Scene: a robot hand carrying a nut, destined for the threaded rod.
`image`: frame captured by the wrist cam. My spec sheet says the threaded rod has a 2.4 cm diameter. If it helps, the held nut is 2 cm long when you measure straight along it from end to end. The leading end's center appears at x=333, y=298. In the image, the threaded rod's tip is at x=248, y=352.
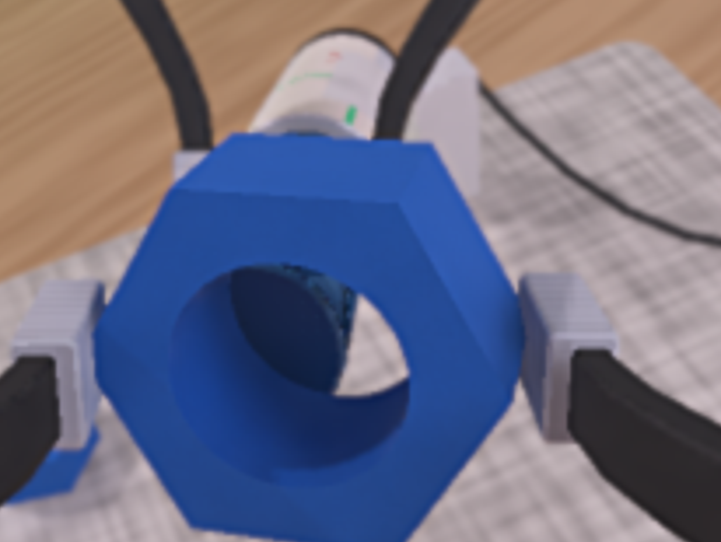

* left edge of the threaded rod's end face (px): x=163, y=325
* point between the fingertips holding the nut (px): x=311, y=325
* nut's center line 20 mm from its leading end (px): x=286, y=377
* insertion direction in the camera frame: [0.14, -0.33, 0.93]
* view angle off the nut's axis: 27 degrees
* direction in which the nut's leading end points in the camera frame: [0.28, -0.34, 0.90]
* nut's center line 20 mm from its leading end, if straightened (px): x=315, y=375
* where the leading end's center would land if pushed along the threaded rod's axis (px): x=335, y=287

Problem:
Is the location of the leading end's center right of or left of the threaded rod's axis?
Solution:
right

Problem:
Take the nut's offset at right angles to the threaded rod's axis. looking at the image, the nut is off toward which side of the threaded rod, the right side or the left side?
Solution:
the right side

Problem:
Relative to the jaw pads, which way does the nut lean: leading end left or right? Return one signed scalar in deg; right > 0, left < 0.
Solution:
15

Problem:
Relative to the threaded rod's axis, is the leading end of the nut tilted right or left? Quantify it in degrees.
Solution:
right, 8 degrees

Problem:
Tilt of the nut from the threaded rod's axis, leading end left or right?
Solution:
right

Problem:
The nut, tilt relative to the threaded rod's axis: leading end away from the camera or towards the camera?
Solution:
towards

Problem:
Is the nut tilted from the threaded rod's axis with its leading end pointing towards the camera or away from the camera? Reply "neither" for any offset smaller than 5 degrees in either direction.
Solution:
neither

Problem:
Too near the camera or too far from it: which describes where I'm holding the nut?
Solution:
Too near the camera.
